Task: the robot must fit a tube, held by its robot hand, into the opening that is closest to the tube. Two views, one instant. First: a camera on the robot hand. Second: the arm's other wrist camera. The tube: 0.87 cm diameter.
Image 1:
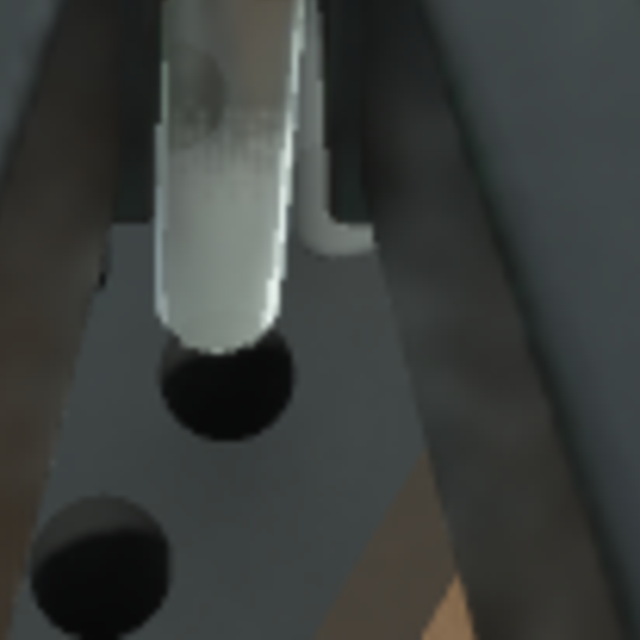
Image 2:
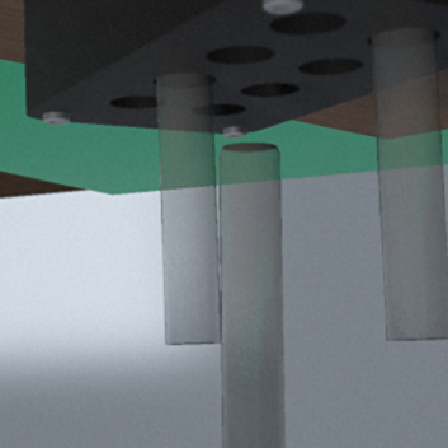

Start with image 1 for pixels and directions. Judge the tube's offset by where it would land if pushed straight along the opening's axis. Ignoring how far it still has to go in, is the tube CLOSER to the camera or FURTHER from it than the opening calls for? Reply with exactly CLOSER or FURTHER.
CLOSER
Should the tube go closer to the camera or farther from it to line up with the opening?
Farther
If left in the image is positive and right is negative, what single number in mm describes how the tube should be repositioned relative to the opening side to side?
-0.8 mm
